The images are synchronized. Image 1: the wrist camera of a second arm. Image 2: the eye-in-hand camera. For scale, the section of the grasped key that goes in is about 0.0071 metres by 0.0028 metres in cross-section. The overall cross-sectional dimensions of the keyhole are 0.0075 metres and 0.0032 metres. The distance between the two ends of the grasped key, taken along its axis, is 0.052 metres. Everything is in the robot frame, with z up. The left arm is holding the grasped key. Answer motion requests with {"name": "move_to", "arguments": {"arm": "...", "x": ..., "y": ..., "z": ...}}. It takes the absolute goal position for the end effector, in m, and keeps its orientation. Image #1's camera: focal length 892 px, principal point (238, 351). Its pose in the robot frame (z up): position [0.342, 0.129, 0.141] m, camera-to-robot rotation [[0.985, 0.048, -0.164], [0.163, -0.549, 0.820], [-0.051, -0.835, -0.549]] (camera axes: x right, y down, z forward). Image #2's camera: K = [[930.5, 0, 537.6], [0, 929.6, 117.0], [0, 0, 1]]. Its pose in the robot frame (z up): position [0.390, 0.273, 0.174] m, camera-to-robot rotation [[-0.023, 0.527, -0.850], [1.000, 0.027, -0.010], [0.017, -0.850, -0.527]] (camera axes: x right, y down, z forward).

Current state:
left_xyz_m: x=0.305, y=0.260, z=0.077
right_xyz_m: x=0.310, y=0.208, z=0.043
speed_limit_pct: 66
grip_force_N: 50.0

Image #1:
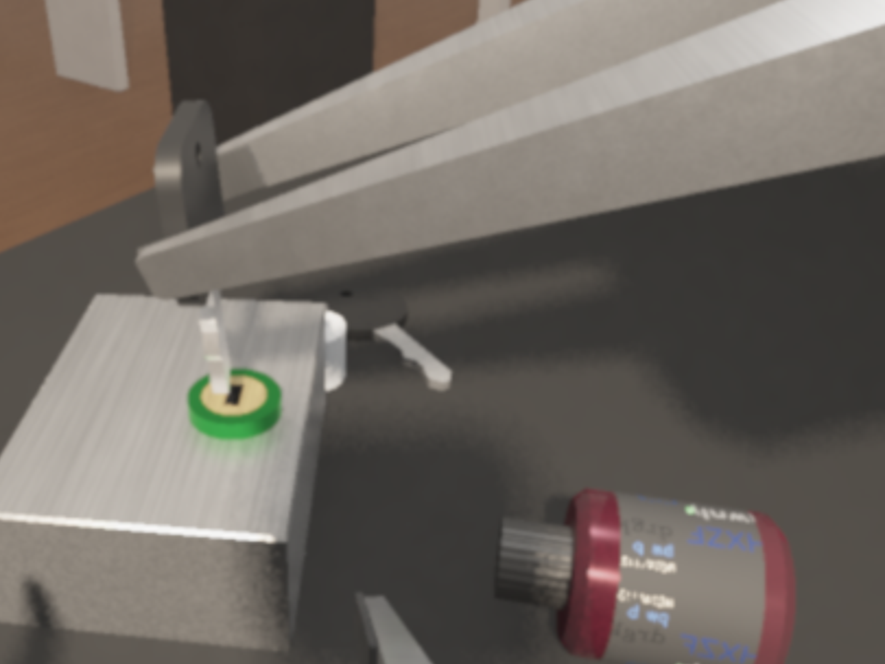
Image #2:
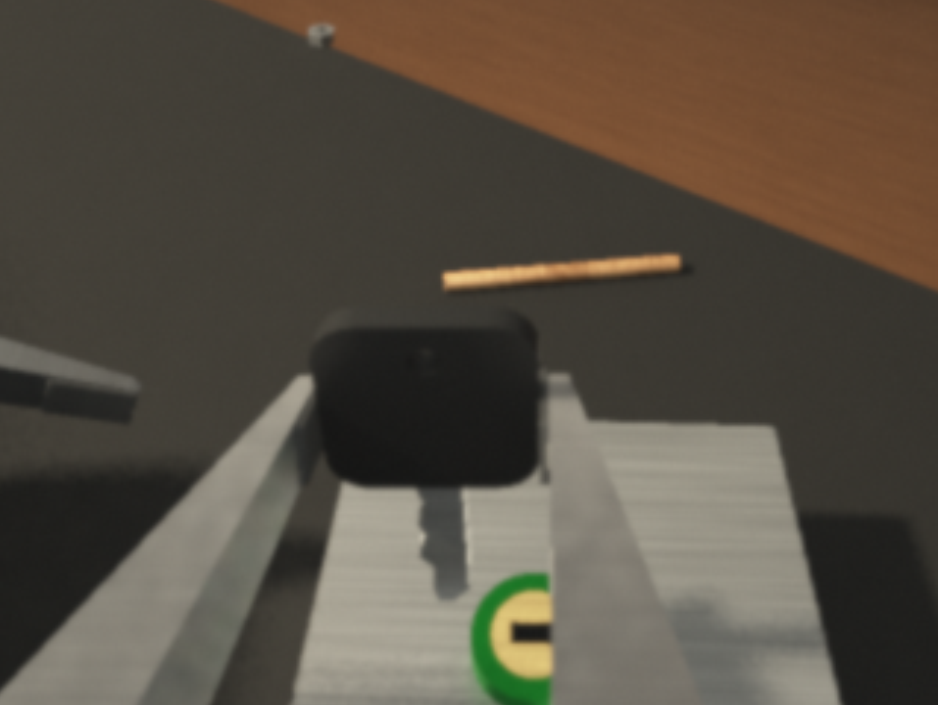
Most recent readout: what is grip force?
50.0 N
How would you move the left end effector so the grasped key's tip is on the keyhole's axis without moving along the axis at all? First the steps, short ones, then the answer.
Now at x=0.305, y=0.260, z=0.077
Move by x=0.000, y=0.013, z=0.000
x: 0.305 + 0.000 = 0.305
y: 0.260 + 0.013 = 0.273
z: 0.077 + 0.000 = 0.077
Answer: {"name": "move_to", "arguments": {"arm": "left", "x": 0.305, "y": 0.273, "z": 0.077}}
